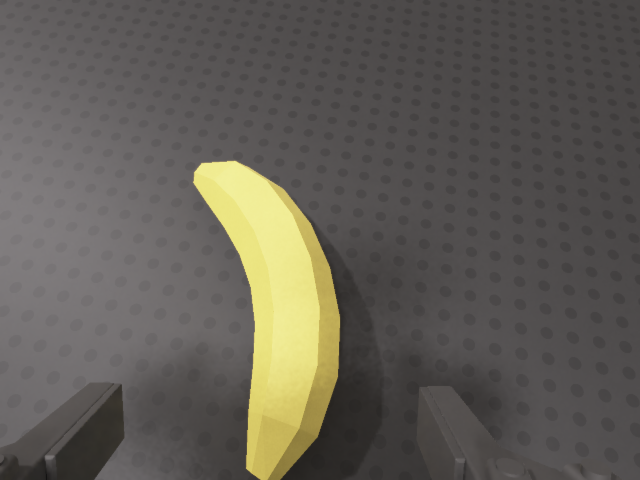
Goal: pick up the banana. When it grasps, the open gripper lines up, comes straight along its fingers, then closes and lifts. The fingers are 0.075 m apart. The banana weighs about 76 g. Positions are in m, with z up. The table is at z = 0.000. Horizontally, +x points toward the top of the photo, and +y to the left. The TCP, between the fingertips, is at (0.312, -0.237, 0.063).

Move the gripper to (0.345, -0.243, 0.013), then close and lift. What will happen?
It's held firmly, and lifts cleanly.

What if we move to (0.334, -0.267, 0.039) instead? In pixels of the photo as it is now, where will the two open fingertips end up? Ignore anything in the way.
(258, 346) and (486, 349)

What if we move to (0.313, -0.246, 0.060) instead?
(166, 406) and (450, 409)

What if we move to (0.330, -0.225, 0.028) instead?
(139, 364) and (356, 366)
